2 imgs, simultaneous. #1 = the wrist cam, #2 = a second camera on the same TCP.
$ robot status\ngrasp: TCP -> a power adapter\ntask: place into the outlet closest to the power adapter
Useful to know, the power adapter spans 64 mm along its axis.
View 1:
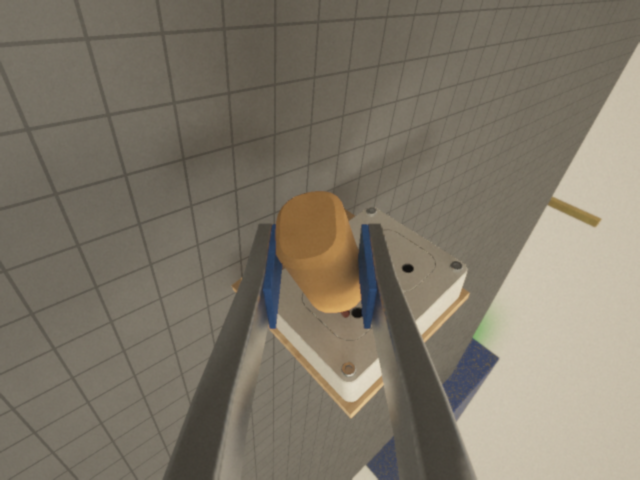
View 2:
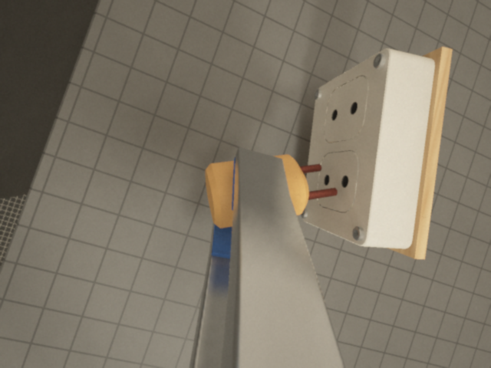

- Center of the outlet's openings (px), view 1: x=343, y=300
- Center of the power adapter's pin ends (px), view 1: x=344, y=295
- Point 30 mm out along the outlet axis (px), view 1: x=340, y=264
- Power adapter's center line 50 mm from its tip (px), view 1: x=318, y=244
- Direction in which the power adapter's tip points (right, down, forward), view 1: [0.26, 0.51, 0.82]
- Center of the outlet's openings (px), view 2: x=335, y=180
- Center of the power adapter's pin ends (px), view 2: x=327, y=178
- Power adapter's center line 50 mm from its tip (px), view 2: x=238, y=192
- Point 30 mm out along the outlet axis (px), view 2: x=283, y=174
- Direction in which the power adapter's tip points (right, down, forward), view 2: [0.97, -0.14, 0.22]
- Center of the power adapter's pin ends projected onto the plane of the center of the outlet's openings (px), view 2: x=335, y=179
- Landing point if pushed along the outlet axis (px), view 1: x=344, y=300

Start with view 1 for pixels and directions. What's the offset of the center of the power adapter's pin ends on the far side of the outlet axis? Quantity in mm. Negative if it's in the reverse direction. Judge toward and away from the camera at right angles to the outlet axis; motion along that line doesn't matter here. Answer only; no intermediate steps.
0

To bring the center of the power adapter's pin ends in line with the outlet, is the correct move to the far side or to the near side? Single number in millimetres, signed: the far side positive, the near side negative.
0

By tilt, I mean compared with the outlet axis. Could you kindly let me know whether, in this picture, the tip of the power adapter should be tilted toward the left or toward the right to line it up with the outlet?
The tip should be tilted toward the left.

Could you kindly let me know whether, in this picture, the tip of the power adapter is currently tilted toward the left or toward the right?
The tip is tilted toward the right.

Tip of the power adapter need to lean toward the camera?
Yes

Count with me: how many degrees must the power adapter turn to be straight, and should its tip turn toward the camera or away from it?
9 degrees, toward the camera.

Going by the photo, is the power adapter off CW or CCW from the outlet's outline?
It's off 42° CW.

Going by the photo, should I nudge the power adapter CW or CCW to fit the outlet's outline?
Nudge it 42° CCW.
